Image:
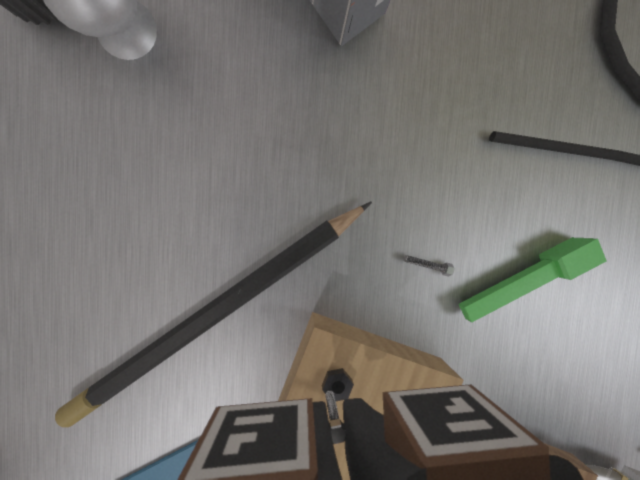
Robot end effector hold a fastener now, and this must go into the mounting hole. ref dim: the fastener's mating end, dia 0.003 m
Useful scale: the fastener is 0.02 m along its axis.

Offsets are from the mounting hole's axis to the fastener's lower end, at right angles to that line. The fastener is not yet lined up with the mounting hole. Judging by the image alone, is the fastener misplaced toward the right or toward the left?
Toward the left

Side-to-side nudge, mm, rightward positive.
3.3 mm

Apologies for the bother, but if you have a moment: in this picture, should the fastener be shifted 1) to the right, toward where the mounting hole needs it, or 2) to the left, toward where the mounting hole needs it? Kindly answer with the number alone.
1

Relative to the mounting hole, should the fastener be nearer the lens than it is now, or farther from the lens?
Nearer

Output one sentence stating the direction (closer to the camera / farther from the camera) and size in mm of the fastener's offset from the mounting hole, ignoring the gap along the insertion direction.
The fastener is 1.7 mm farther from the camera.

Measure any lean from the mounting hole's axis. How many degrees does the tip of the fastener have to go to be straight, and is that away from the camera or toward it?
5°, toward the camera
